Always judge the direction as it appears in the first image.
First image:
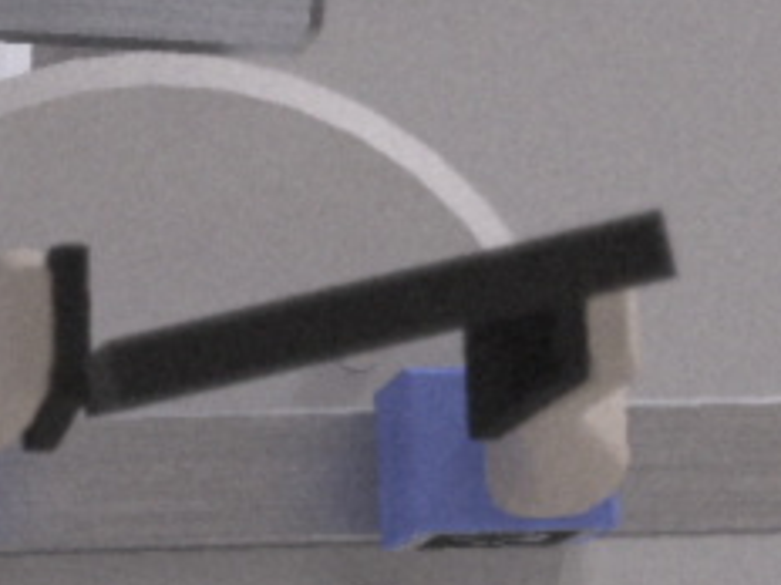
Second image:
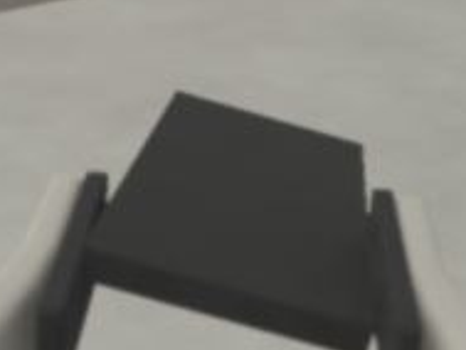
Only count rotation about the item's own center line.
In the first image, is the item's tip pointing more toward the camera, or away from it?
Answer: toward
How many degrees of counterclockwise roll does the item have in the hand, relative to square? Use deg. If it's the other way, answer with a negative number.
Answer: 12
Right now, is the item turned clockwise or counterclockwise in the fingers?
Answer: counterclockwise
